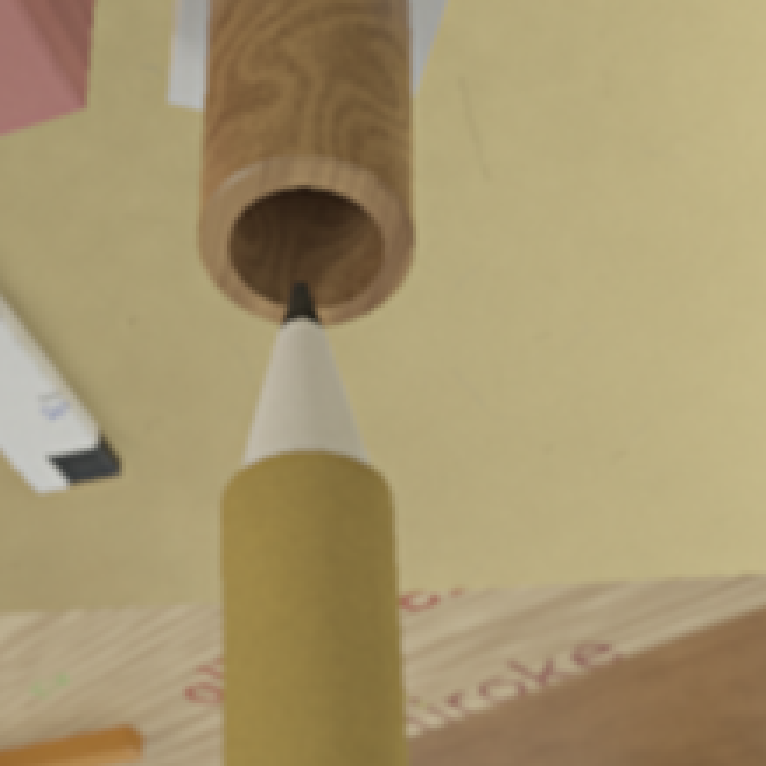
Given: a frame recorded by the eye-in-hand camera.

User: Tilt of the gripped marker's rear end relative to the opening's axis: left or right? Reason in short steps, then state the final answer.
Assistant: Leading end at (300, 287)
30 mm back along its center line: (310, 578)
If it were straight, that would be at (295, 582)
The difference has a component of 14.1 px right
At about 12.14 px/mm, that's 14.1 / 12.14 = 1.2 mm
Its rear end leans asin(1.2 / 30) = 2° that way, so its leading end points left
So: right
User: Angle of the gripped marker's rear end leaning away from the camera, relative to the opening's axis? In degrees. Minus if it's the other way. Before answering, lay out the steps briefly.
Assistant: If it were straight, the gripped marker would be seen about 47° from end-on
It's seen about 46° from end-on
Its rear end leans 47 - 46 = 1° toward the camera, so its leading end points away from the camera
So: -1
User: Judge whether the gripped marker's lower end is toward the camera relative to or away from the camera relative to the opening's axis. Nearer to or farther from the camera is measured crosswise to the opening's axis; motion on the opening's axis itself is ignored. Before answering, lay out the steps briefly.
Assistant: Leading end at (300, 287), opening at (306, 251)
Gap along the axis ≈ 9.9 mm
Pushed straight in, it lands at (301, 199)
Its miss has a component of 52.0 px toward the camera
Scale that way ≈ 8.52 px/mm
Offset = 52.0 / 8.52 = 6.1 mm
So: toward
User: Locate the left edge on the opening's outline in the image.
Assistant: (227, 248)
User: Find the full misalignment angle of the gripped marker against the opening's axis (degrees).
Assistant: 2°
